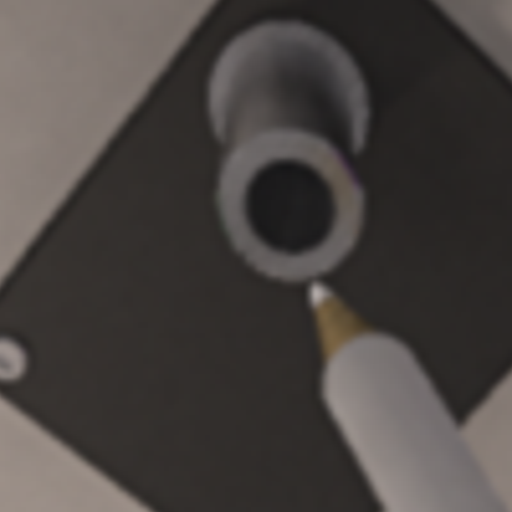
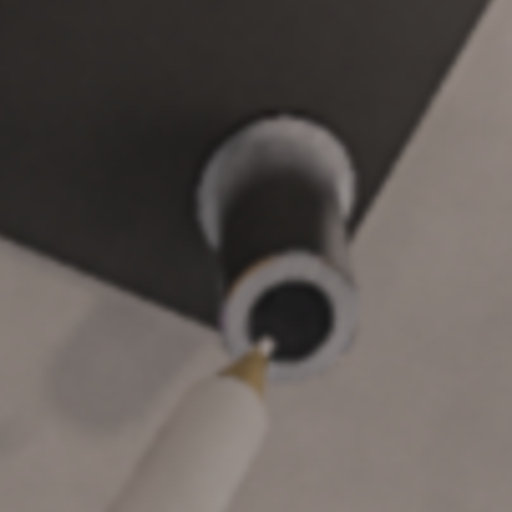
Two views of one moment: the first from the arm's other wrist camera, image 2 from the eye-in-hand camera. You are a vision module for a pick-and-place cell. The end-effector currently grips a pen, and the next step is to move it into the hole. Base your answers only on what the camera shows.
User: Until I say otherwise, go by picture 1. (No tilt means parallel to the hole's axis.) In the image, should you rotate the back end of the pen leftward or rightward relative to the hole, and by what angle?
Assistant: Leftward, 13°

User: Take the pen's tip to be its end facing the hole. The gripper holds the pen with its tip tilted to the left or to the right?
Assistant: The tip is tilted to the left.

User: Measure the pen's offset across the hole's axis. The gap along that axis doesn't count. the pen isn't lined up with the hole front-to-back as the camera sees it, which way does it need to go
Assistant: forward, toward the camera

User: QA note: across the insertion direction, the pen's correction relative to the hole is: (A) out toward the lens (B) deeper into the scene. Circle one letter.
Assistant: A

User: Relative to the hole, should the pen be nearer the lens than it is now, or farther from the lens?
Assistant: Nearer

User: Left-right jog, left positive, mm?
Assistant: 3 mm

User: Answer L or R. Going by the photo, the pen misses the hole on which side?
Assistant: R

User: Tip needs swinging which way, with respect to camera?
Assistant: Away from the camera.

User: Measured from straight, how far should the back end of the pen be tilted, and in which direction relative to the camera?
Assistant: 6°, toward the camera

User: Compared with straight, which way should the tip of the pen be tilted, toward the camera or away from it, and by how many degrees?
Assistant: Away from the camera, 6°
